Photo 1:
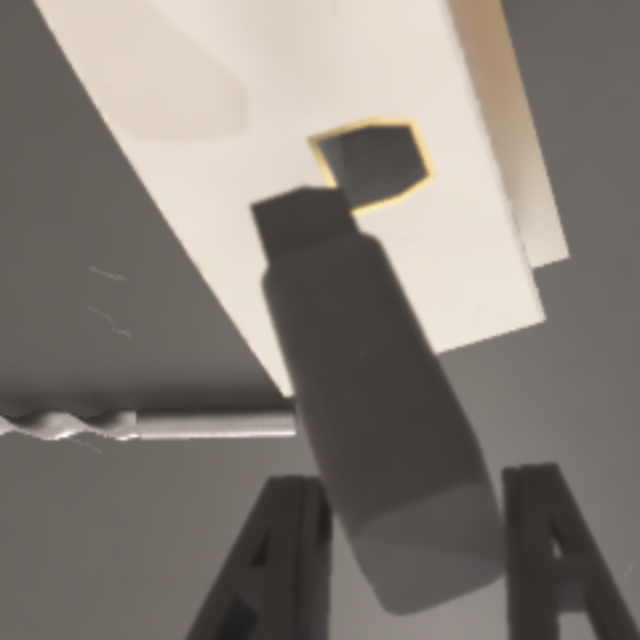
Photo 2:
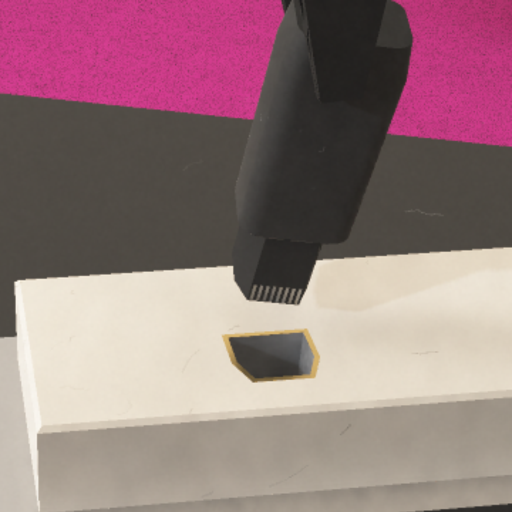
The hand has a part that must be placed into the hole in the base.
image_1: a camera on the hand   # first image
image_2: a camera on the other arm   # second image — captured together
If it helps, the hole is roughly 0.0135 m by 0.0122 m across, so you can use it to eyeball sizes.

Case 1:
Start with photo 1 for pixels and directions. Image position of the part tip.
(305, 228)
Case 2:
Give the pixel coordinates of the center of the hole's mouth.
(376, 164)
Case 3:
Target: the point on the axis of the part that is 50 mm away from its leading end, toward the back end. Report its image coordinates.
(429, 536)
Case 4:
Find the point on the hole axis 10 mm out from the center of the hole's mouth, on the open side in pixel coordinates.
(384, 216)
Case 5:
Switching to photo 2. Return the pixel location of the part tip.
(269, 280)
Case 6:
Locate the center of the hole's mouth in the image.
(274, 355)
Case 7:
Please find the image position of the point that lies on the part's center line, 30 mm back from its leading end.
(313, 142)
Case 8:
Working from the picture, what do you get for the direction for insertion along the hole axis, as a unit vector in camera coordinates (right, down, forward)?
[0.01, 0.79, 0.61]
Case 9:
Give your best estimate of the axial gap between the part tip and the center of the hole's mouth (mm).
9 mm
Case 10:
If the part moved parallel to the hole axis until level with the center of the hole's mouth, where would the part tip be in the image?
(265, 321)
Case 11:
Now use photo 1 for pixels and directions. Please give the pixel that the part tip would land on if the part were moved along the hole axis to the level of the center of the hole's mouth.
(302, 182)
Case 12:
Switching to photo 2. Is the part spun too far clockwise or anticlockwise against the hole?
clockwise
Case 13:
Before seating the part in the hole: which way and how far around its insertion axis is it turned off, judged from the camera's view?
clockwise 7.4°
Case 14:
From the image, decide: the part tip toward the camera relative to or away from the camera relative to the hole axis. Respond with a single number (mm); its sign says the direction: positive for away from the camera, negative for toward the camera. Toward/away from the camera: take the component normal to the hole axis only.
10
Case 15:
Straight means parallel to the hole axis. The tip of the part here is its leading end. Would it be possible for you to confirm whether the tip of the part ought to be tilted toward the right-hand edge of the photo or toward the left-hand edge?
It ought to be tilted toward the right-hand edge.
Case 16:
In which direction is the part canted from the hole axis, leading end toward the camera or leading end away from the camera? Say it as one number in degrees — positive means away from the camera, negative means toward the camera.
9.7
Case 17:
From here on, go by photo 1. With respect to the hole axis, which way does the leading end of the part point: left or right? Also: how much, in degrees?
left, 10.0 degrees
